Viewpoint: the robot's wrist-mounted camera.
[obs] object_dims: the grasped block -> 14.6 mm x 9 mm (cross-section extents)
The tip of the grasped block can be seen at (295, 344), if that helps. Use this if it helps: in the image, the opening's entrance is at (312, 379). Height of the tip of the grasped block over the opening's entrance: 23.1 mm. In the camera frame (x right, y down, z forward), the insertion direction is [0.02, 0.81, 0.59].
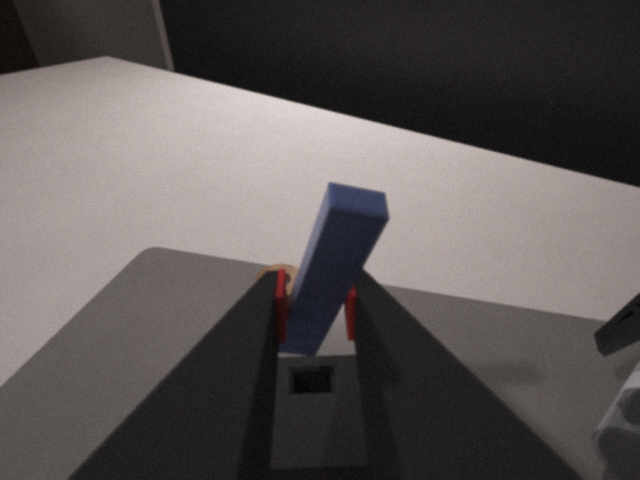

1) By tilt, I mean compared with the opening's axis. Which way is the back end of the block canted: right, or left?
It's canted right.
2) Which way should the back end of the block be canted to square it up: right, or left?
It should be canted left.
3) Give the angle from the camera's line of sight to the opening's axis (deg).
34 degrees
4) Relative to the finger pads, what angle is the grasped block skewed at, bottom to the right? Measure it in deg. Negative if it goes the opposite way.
-14
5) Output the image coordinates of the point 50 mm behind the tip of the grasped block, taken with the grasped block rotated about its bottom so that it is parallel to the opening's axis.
(286, 237)
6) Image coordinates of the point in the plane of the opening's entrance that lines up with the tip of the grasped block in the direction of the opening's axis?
(298, 380)
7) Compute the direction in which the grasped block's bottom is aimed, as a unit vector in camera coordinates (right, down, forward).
[-0.24, 0.64, 0.73]
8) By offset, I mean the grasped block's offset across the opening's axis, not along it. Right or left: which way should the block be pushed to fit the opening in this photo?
It should be pushed to the right.
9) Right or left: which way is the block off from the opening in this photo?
It's off to the left.
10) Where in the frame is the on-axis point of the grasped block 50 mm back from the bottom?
(329, 266)
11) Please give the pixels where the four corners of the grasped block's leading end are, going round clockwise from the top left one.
(279, 333), (312, 337), (312, 355), (278, 351)
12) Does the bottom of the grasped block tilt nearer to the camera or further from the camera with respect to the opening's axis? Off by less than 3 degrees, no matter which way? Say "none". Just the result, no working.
further
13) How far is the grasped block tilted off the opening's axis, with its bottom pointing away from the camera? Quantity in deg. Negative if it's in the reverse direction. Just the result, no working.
+14
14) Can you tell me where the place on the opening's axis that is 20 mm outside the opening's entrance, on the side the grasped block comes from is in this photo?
(310, 348)
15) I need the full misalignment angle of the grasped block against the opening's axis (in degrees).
19 degrees
